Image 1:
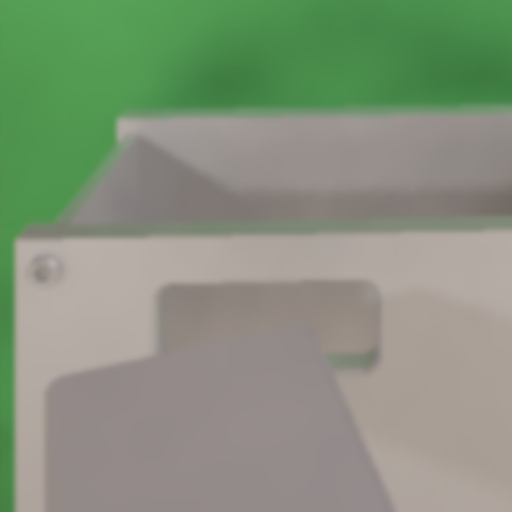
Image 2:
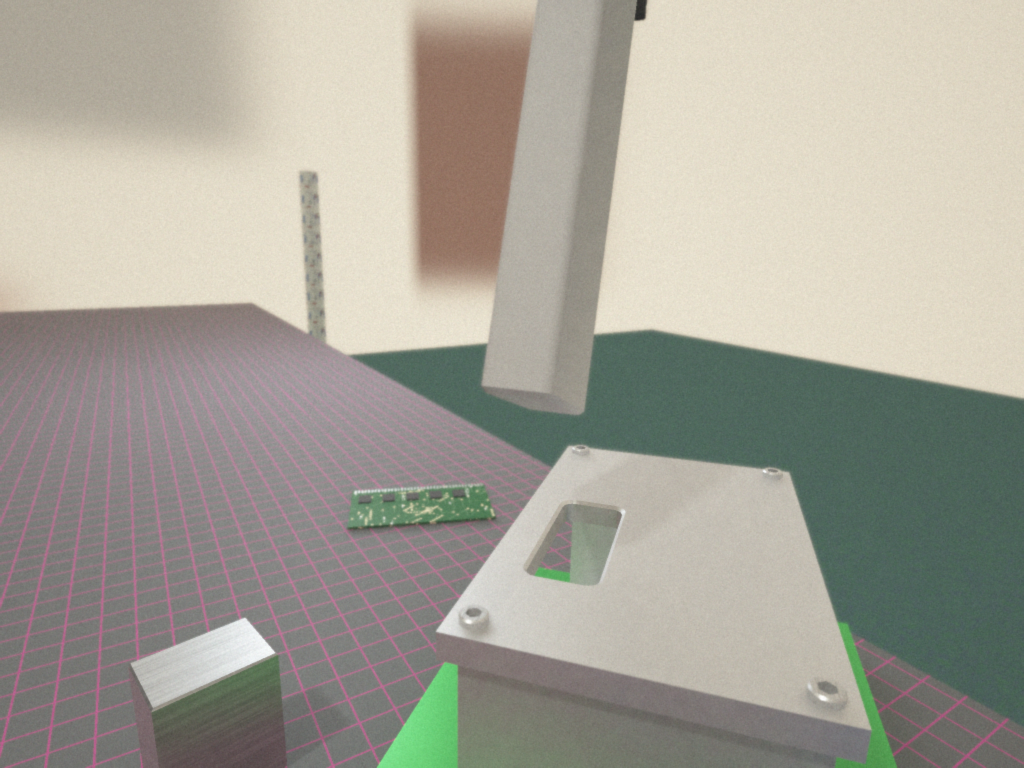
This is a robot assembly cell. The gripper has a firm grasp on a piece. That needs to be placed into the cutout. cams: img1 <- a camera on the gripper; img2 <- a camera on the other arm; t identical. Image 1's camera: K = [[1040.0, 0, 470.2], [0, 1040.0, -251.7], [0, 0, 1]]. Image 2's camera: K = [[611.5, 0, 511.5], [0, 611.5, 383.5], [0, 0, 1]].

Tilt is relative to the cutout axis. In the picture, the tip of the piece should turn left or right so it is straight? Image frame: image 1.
right
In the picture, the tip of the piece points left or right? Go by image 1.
left
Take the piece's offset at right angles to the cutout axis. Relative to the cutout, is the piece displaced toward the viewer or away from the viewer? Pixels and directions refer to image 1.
Toward the viewer
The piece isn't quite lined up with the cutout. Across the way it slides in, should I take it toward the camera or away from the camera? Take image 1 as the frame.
away
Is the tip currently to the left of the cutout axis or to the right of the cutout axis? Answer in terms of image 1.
Left
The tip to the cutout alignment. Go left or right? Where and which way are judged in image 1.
Right
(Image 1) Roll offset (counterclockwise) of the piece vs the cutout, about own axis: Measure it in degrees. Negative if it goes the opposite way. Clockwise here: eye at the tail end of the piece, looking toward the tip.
0.0
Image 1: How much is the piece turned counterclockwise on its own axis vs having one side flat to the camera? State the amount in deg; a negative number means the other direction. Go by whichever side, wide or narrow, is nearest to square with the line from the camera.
-11.3
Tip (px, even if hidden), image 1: [185, 394]
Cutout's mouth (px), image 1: [267, 329]
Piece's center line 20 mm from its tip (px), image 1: [204, 480]
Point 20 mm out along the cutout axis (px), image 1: [248, 396]
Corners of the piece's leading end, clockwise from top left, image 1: [52, 380], [306, 325], [306, 406], [53, 469]
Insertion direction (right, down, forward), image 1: [-0.04, 0.00, 1.00]
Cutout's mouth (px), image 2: [579, 536]
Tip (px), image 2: [537, 405]
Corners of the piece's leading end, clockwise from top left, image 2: [484, 392], [546, 399], [579, 415], [530, 409]
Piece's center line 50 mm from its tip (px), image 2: [565, 198]
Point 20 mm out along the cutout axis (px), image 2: [582, 461]
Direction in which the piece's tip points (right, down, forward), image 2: [-0.14, 0.99, -0.10]
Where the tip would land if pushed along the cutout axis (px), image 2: [533, 543]
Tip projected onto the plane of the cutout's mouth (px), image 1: [228, 278]
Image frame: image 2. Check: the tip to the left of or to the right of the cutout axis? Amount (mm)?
Left, 11.2 mm
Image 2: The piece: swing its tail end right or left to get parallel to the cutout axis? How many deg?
Left, 5.3°
